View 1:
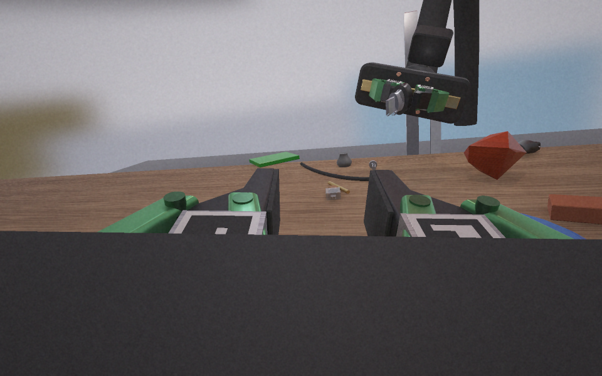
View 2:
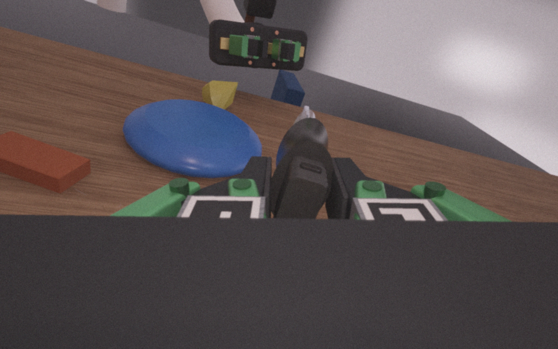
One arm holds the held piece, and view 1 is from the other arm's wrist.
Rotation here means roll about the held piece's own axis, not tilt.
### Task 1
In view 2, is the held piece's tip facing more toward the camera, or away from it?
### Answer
Away

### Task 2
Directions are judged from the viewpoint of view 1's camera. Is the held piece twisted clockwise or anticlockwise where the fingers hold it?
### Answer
Anticlockwise

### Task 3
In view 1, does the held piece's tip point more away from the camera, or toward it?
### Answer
Toward
